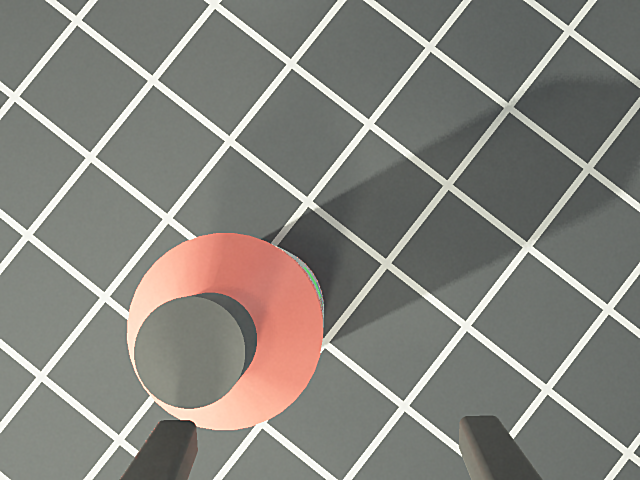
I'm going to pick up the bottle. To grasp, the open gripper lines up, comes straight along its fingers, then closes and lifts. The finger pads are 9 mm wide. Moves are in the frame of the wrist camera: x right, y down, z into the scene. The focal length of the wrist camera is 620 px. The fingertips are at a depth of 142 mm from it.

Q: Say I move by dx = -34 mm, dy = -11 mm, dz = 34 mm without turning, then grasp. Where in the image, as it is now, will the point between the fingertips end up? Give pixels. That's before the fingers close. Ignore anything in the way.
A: (206, 360)

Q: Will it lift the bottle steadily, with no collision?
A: Yes

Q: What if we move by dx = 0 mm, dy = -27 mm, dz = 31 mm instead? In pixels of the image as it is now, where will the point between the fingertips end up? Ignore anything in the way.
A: (326, 304)

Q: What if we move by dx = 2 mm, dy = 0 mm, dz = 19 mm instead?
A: (334, 413)
